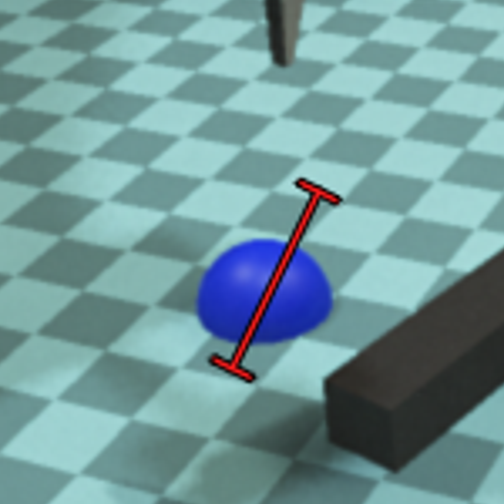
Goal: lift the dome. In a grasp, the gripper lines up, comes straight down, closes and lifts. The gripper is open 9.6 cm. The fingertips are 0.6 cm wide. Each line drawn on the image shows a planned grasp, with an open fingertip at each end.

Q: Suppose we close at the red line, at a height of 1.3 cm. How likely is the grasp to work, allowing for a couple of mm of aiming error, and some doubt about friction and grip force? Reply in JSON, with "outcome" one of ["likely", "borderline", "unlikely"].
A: {"outcome": "unlikely"}
